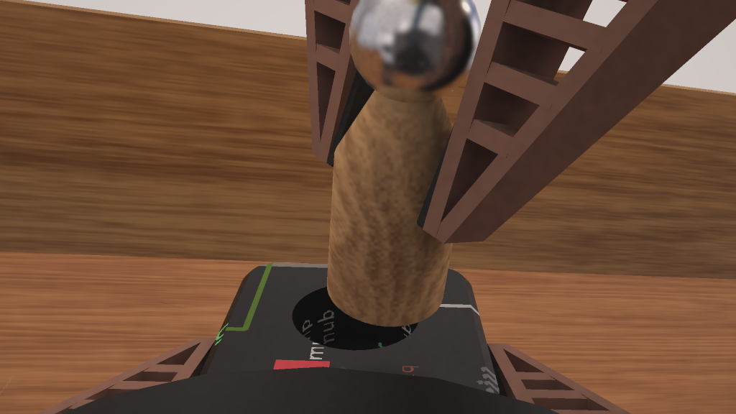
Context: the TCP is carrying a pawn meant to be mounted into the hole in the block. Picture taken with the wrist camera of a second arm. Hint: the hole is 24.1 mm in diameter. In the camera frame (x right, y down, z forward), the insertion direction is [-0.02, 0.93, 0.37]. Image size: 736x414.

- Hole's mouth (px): (355, 313)
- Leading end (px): (384, 289)
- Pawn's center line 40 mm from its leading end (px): (413, 45)
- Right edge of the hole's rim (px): (419, 314)
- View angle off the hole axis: 59°
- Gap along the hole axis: 12.8 mm
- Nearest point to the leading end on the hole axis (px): (356, 252)
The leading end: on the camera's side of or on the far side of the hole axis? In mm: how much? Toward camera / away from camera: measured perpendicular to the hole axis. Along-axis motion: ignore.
Camera's side, 13.4 mm
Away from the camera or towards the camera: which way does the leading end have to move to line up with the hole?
Away
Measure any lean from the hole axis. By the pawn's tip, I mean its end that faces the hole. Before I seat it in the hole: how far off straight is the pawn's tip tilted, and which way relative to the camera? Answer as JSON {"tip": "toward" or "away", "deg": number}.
{"tip": "away", "deg": 10}
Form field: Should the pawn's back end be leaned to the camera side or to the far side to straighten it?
The back end should be leaned 10° to the far side.
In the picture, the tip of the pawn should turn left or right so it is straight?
right
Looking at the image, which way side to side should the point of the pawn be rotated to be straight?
Right
